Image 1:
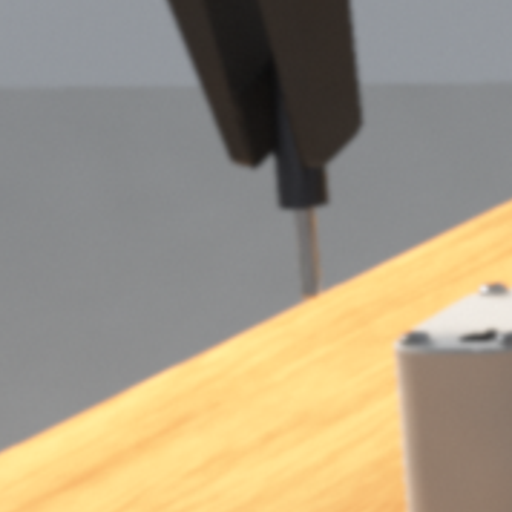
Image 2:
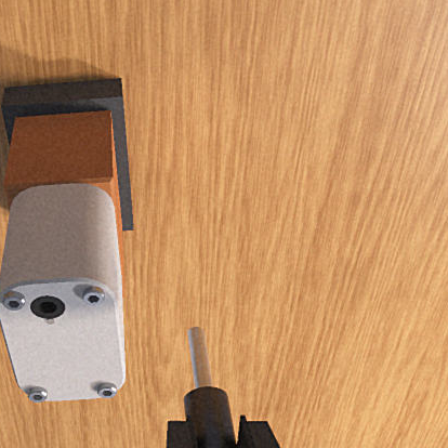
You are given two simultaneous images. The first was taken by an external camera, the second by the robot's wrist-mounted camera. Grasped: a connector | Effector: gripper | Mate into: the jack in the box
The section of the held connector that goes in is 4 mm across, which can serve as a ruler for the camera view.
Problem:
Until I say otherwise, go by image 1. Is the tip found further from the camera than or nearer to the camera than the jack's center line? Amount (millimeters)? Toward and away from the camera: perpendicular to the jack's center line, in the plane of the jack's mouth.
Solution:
Further, 17.9 mm
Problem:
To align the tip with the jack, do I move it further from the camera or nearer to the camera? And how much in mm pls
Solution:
Nearer, 17.9 mm
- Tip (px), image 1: (311, 297)
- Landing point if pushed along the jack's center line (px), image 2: (192, 307)
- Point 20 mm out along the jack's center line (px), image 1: (473, 231)
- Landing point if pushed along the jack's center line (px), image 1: (314, 331)
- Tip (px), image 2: (195, 330)
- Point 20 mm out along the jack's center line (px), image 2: (42, 380)
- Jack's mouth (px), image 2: (47, 307)
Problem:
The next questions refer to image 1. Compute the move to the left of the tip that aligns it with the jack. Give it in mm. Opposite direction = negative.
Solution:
-30.9
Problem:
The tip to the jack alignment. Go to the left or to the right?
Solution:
Right
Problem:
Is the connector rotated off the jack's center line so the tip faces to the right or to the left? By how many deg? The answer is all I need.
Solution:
0°
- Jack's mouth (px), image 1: (481, 337)
